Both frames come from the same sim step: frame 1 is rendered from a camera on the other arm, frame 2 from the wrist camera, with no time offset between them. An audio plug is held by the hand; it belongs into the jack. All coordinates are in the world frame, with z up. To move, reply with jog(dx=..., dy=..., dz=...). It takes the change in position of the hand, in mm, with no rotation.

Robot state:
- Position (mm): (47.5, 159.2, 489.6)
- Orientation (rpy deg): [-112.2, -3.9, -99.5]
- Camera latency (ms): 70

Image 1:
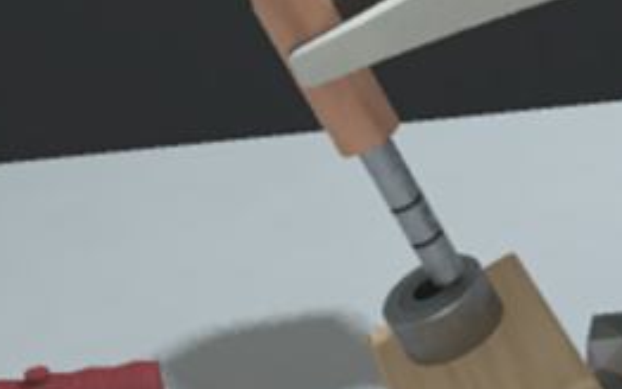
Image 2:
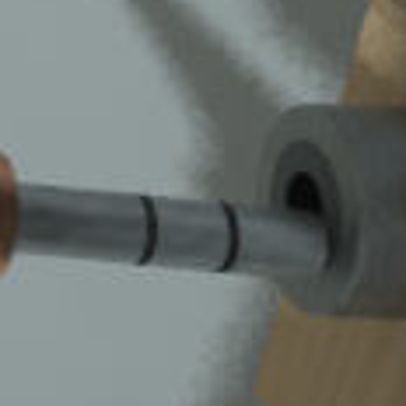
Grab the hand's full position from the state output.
(47.5, 159.2, 489.6)
